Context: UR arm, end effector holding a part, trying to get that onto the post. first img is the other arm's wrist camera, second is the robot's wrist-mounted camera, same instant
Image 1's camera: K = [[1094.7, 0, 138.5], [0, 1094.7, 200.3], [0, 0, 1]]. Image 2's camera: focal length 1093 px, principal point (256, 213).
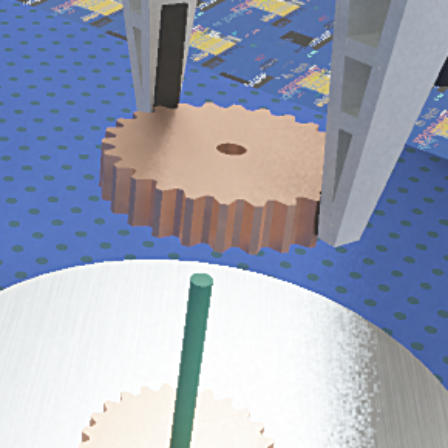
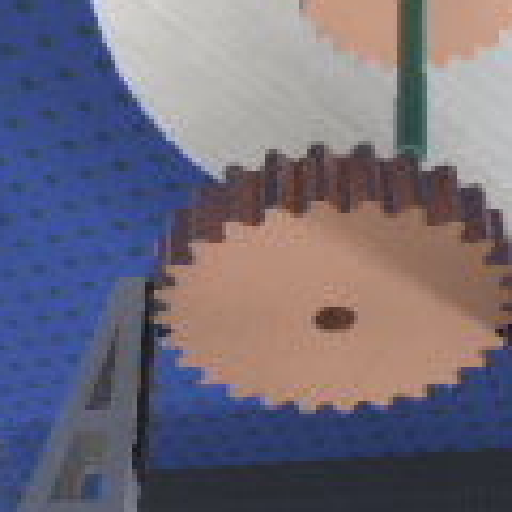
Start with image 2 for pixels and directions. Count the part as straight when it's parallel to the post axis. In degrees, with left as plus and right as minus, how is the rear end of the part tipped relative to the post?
-6°

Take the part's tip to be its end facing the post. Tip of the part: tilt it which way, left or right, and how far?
6° to the right

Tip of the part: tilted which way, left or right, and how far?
6° to the left

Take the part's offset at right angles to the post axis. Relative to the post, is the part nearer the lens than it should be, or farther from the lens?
Nearer

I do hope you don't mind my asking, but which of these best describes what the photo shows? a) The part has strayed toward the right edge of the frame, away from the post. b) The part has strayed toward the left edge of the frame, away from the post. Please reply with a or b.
b

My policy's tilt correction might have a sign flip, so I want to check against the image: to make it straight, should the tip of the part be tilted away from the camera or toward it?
The tip should be tilted away from the camera.

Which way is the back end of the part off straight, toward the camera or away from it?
Away from the camera, by 4°.
